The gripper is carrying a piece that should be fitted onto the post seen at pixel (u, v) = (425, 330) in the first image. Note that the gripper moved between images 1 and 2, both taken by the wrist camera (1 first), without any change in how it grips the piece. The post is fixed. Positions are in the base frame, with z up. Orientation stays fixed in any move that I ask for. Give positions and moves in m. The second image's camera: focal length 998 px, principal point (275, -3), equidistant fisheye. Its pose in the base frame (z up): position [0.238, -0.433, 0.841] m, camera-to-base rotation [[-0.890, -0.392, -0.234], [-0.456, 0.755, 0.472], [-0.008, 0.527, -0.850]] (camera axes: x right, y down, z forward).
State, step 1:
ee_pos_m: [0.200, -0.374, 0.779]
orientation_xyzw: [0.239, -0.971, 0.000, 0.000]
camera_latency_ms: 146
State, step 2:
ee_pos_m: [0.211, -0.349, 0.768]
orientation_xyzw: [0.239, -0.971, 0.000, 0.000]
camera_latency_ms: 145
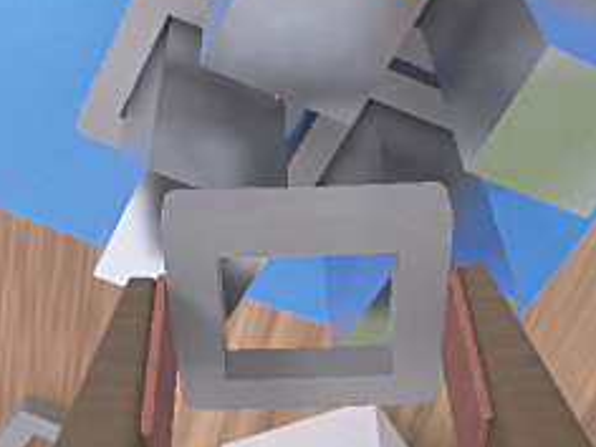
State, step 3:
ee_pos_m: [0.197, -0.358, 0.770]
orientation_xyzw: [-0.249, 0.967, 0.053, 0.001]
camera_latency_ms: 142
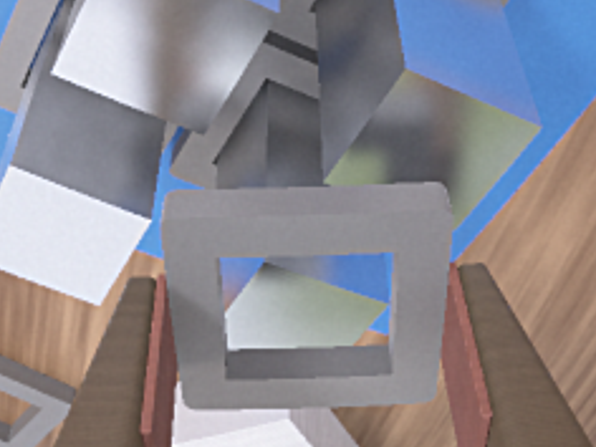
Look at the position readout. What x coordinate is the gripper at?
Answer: 0.197 m
